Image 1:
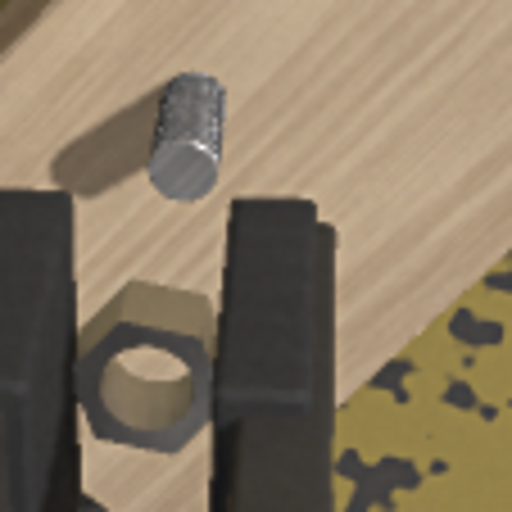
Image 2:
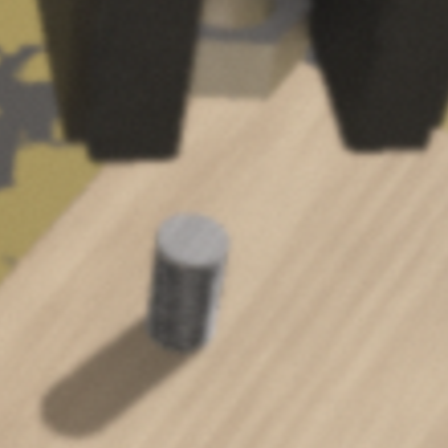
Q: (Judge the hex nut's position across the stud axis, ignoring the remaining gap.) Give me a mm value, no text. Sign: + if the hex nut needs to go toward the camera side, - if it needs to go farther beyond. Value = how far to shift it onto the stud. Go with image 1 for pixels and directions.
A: 0.9
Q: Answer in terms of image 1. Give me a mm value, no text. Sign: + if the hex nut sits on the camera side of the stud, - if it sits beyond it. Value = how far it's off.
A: -0.9
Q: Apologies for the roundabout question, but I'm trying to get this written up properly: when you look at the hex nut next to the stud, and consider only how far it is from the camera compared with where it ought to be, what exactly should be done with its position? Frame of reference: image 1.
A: Move it closer to the camera
